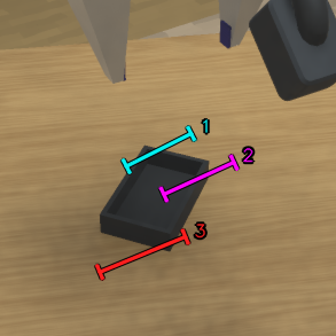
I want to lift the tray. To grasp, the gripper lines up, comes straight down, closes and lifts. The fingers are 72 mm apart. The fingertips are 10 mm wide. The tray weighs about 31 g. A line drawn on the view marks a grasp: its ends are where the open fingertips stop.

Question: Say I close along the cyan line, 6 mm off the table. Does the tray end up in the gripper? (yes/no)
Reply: no
